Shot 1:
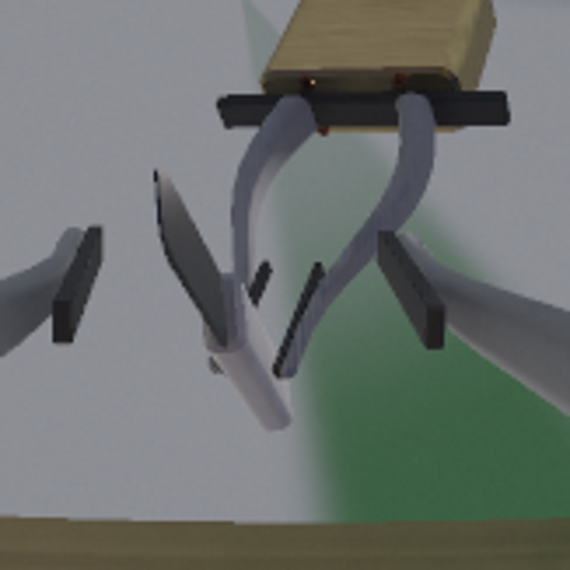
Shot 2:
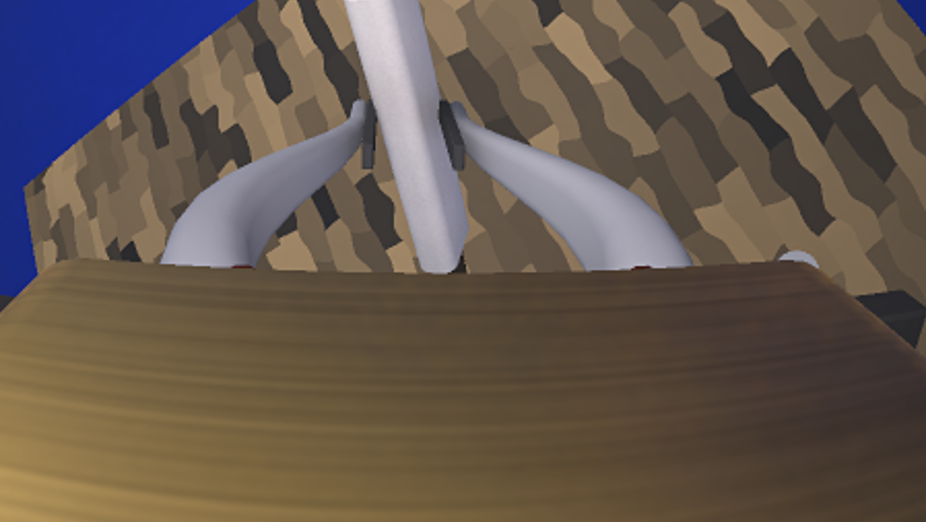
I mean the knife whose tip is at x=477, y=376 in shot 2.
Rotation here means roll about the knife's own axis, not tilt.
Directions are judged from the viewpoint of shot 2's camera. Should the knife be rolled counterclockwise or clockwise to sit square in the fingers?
Counterclockwise
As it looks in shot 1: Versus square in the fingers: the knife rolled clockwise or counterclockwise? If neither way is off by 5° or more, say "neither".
Counterclockwise
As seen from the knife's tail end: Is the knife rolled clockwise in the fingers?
Yes
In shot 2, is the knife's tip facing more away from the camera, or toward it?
Away
